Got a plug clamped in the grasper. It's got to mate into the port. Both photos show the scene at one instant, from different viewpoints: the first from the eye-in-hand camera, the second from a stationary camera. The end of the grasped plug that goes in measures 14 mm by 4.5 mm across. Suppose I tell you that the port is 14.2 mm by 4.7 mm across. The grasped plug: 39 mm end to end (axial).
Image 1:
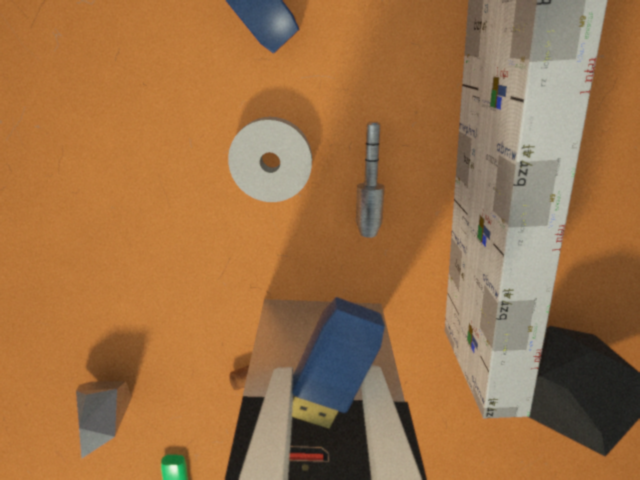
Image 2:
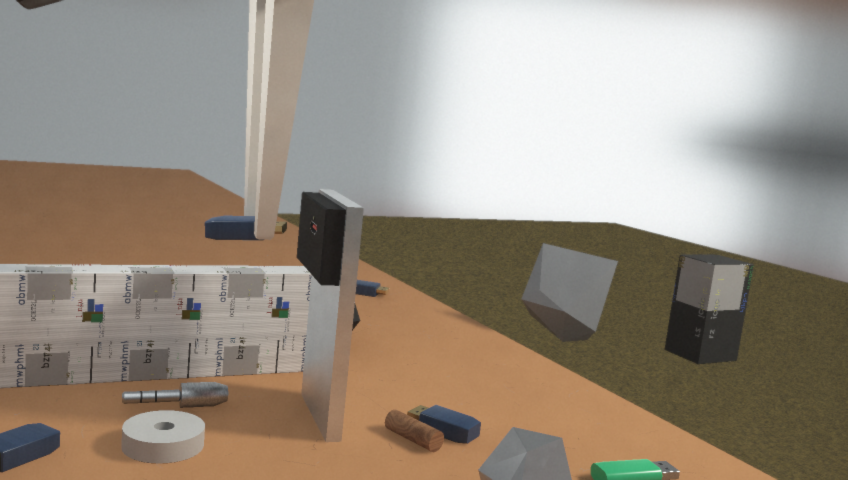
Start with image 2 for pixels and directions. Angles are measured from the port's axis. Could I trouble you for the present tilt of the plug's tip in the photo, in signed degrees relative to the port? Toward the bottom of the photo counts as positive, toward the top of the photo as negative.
-2.3°
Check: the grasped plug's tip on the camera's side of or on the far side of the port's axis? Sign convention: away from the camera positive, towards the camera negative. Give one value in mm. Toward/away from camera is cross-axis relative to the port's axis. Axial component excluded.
0.3
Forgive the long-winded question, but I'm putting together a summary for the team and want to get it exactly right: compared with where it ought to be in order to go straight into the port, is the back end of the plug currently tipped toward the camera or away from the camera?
Away
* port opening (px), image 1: (305, 453)
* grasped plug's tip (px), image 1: (307, 416)
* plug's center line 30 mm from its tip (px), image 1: (346, 337)
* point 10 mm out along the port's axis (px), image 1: (306, 431)
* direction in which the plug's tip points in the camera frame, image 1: [-0.38, 0.88, 0.28]
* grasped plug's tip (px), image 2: (284, 228)
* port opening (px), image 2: (313, 227)
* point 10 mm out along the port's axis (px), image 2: (294, 226)
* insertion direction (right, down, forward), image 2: [0.94, 0.04, 0.34]
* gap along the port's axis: 14.9 mm
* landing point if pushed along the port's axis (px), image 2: (313, 229)
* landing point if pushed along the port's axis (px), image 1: (306, 451)
